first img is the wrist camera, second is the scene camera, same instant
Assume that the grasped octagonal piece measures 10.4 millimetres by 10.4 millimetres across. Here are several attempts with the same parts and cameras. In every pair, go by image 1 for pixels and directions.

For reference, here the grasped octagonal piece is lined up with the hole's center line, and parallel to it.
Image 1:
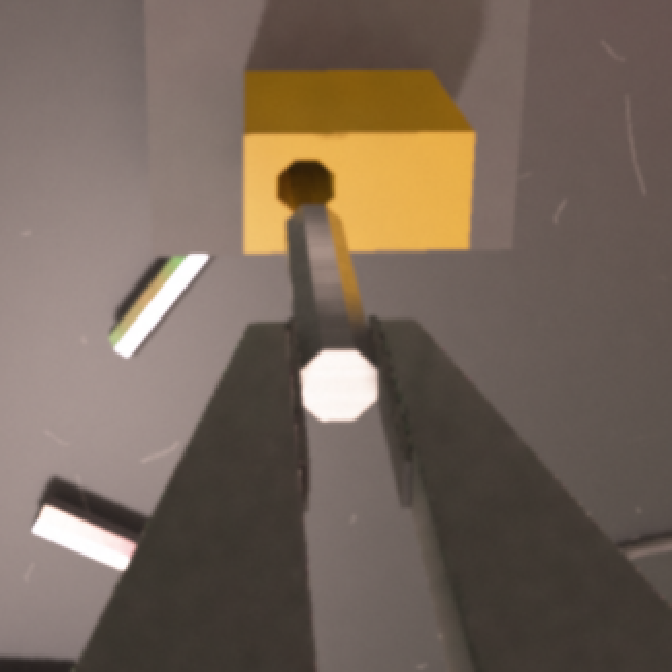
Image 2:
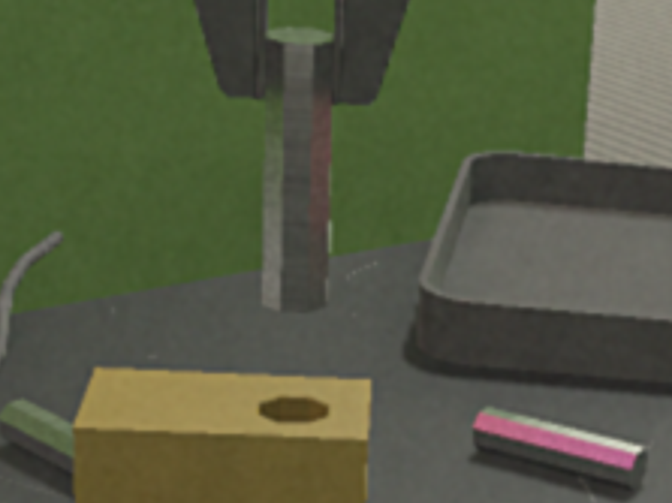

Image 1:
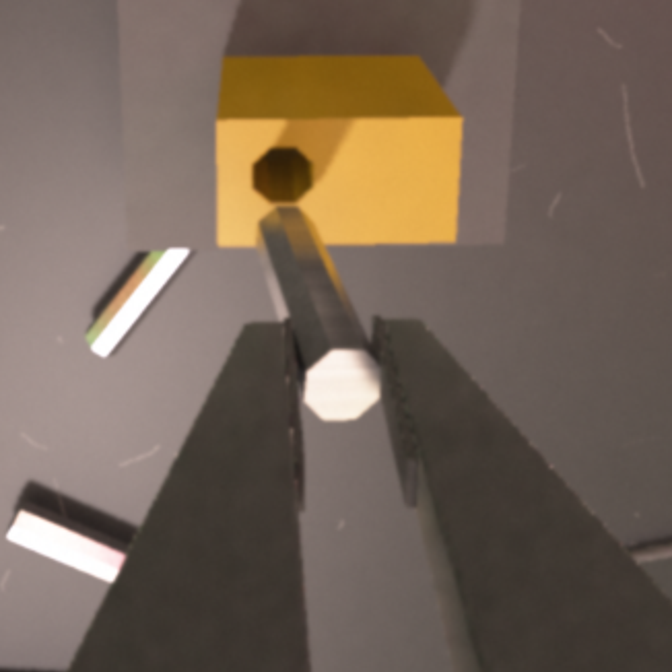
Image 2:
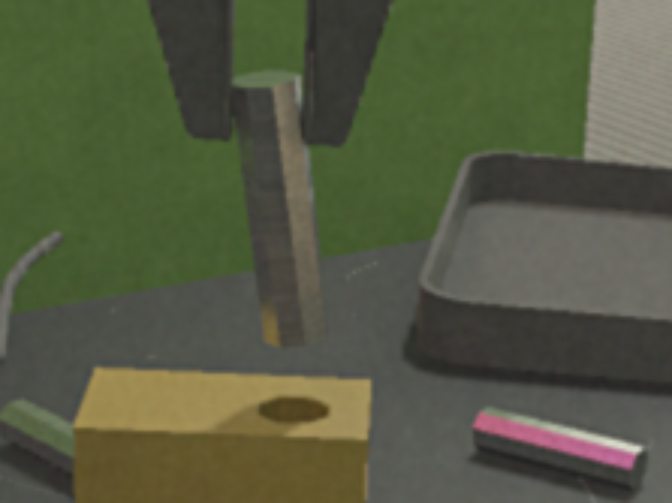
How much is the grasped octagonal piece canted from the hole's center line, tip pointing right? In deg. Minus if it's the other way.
-8

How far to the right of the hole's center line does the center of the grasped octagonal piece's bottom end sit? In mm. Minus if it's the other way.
-1

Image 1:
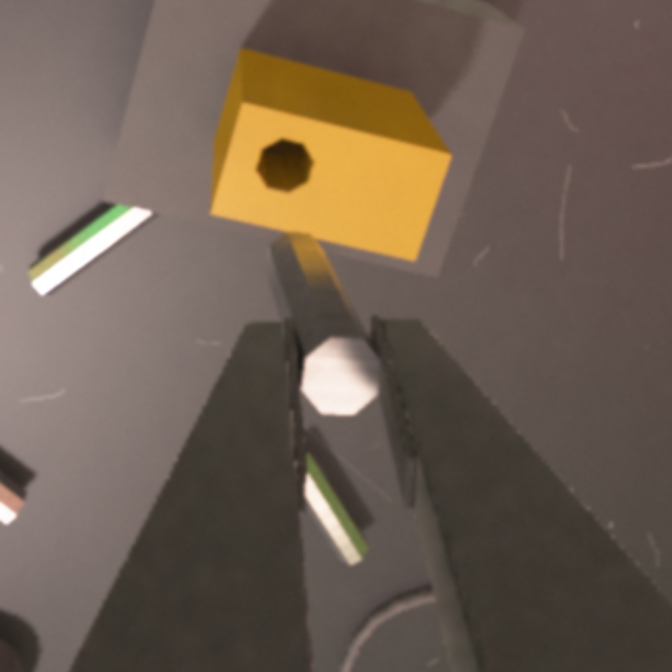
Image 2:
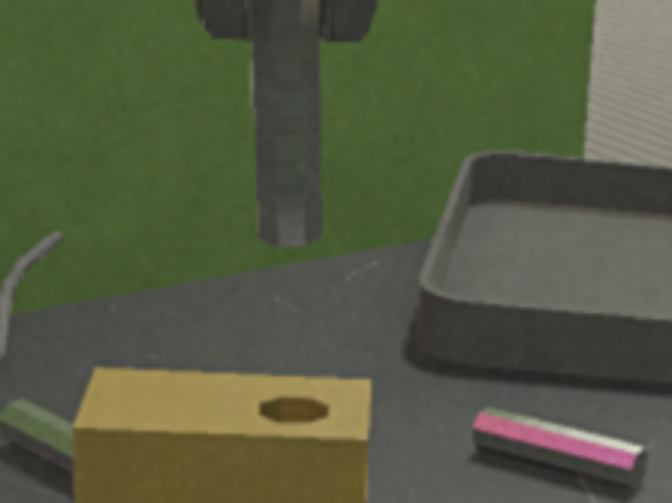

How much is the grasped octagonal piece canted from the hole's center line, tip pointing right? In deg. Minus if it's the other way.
-5

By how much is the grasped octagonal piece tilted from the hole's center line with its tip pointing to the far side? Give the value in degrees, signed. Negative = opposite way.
+8

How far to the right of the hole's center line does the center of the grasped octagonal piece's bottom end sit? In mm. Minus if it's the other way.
-1

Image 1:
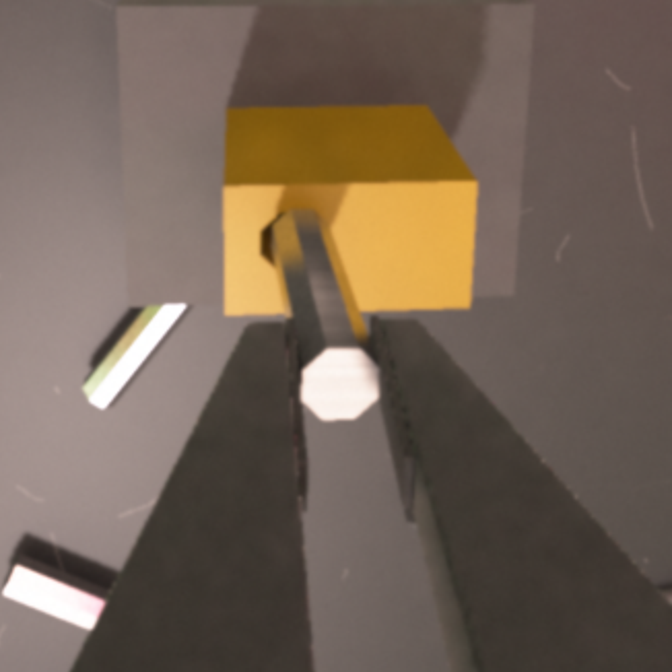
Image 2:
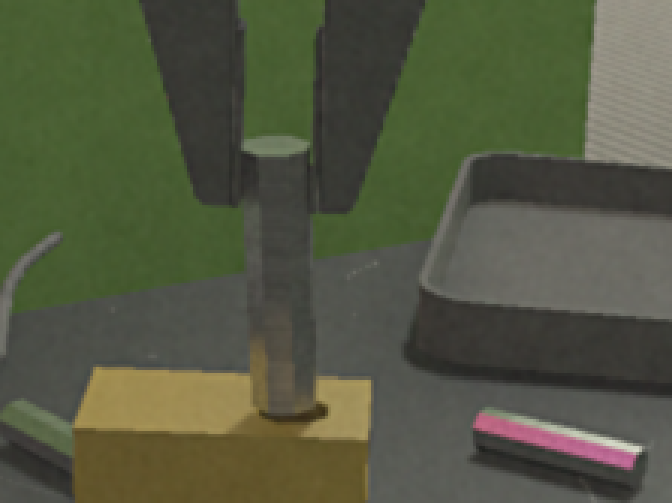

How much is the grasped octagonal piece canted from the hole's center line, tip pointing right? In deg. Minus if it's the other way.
-3

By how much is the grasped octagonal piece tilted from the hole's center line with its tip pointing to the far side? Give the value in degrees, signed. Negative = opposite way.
+1

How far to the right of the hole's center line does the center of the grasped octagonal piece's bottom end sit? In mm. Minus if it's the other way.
+2

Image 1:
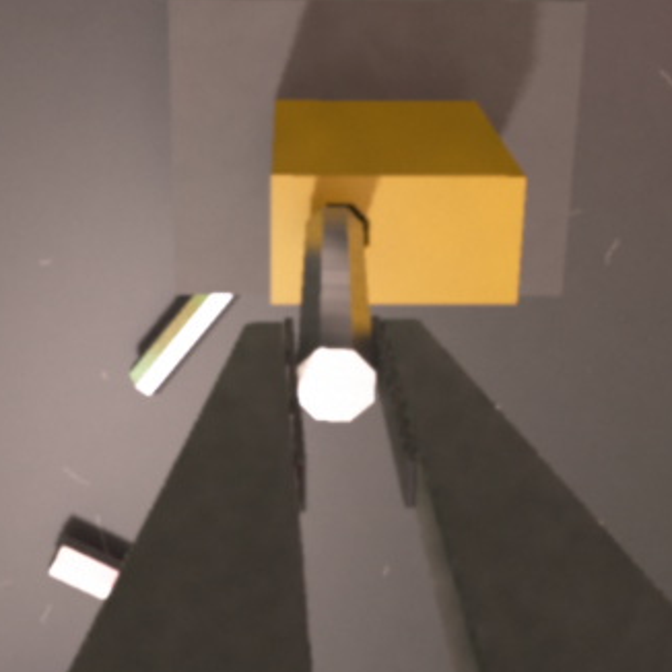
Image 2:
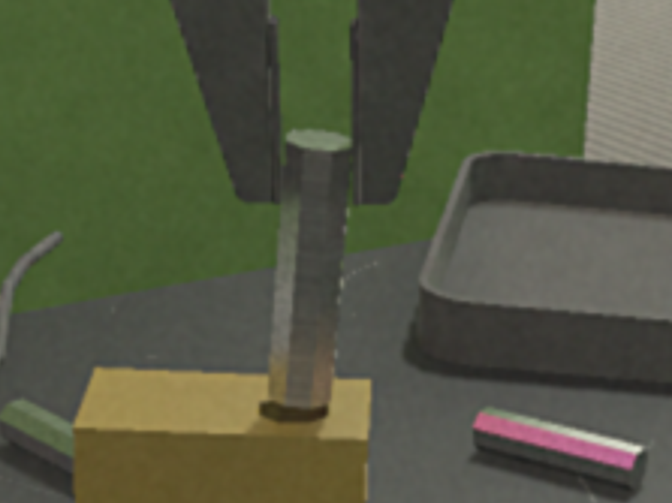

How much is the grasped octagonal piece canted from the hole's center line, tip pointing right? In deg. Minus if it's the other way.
+3

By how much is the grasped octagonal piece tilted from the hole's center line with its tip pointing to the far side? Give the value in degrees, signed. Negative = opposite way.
+1

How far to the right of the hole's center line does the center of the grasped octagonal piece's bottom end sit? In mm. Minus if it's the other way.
-1
